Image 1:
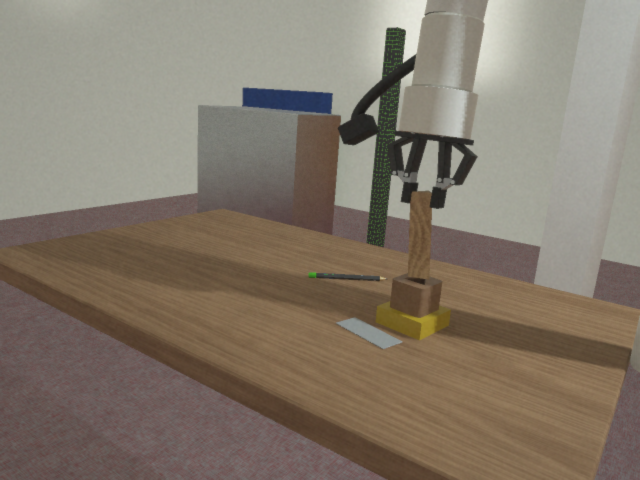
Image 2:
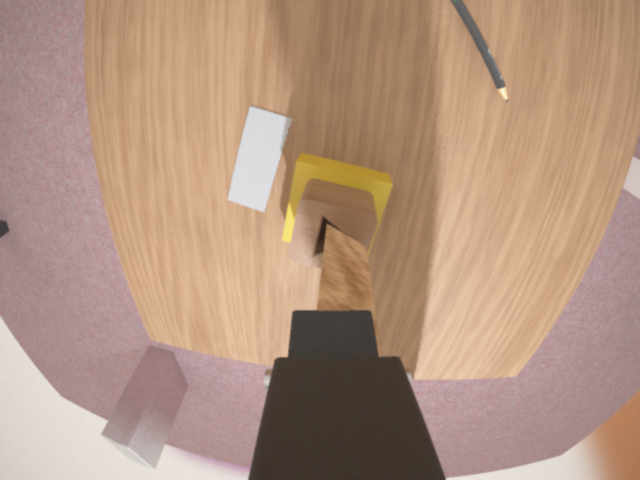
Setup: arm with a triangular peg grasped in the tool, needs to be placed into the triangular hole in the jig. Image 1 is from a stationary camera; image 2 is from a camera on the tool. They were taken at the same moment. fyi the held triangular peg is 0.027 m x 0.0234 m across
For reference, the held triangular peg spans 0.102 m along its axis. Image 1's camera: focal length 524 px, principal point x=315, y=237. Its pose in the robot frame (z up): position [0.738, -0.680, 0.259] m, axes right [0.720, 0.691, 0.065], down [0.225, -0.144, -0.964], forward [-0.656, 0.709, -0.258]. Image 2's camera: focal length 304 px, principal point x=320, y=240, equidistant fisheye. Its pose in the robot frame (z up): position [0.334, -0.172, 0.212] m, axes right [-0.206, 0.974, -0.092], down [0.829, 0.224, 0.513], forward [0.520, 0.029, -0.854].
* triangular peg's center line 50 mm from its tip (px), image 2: x=338, y=295
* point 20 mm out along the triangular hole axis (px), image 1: x=419, y=264
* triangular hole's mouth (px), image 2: x=331, y=240
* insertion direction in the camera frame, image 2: [0.09, -0.51, 0.85]
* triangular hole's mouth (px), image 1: x=417, y=280

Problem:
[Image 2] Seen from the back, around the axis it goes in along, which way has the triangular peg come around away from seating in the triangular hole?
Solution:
Counterclockwise
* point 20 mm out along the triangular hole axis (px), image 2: x=329, y=259

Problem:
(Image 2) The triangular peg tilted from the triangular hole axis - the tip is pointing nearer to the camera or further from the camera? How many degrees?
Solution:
further, 5.6°

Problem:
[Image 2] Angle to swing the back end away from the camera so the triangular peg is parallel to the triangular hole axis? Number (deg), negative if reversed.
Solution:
5.6
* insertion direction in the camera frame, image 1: [-0.06, 0.96, 0.26]
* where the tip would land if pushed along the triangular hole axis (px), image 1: x=420, y=279
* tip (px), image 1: x=420, y=276
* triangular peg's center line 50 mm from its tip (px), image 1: x=422, y=235
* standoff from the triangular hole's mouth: 3 mm
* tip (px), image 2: x=339, y=245
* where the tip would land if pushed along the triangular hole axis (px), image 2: x=339, y=242

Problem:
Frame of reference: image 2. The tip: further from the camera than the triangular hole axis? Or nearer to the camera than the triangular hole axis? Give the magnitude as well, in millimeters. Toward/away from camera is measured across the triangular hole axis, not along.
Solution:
further, 1 mm

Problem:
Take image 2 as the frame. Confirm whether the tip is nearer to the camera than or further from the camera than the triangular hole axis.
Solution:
further
